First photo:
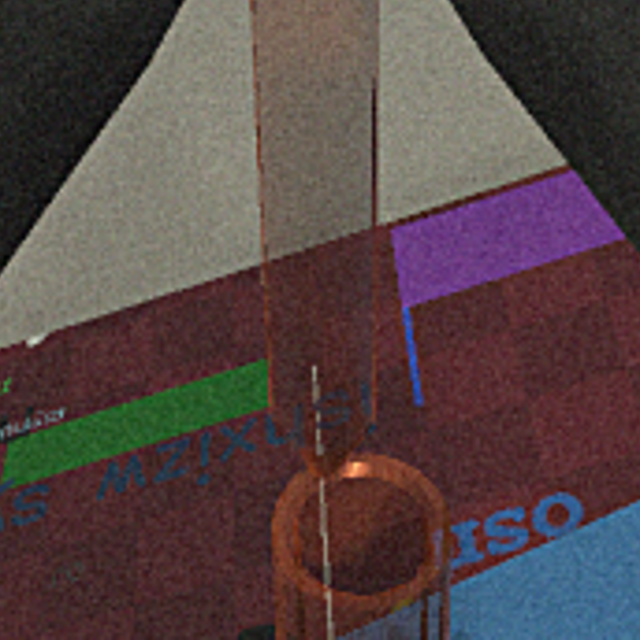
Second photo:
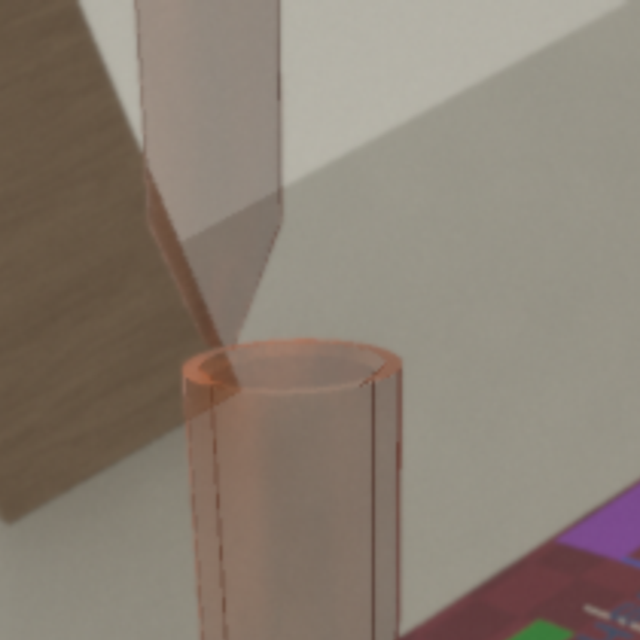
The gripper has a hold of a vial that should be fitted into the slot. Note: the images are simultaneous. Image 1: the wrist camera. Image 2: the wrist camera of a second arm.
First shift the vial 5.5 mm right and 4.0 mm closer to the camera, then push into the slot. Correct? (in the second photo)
Not yet. Swing the vial's rear end 2° farther from the camera, pivoting on its leading end. Then make that move, and guide it straight in.

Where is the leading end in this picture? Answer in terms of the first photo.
(324, 467)

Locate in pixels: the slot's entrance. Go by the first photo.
(361, 527)

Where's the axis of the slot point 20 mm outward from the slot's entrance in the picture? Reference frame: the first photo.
(360, 375)

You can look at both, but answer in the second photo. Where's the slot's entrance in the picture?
(292, 364)

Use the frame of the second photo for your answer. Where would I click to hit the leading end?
(220, 342)

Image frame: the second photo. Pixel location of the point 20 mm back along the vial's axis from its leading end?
(209, 61)

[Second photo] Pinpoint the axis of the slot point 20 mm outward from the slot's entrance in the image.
(283, 76)

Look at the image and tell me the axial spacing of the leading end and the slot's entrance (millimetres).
0.9 mm

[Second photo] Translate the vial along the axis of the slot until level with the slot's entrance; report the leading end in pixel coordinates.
(220, 354)

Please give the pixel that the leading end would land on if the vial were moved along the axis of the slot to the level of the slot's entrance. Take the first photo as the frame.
(325, 474)

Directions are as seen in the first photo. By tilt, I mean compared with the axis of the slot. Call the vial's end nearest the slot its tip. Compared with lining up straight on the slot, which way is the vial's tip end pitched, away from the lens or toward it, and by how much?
Away from the lens, 2°
